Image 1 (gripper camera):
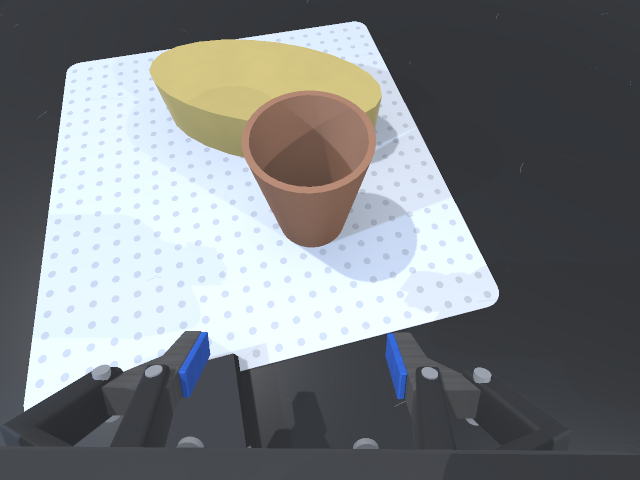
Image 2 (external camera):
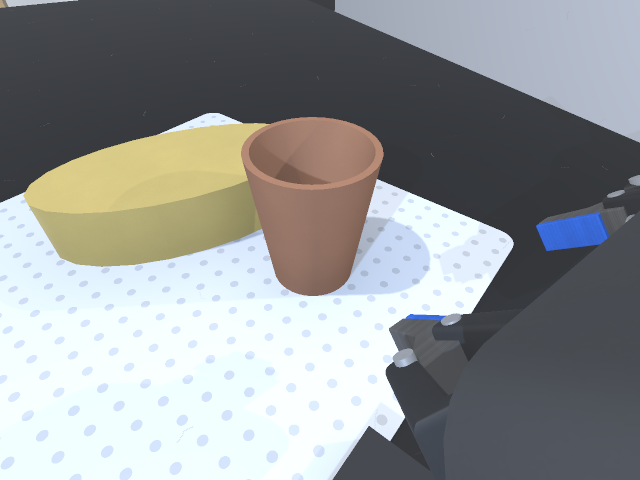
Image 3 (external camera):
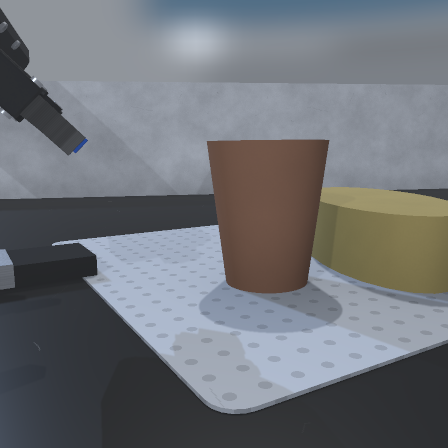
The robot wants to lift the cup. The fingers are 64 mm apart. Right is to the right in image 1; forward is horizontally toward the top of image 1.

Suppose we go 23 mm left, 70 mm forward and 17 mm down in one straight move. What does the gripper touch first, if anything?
The cup
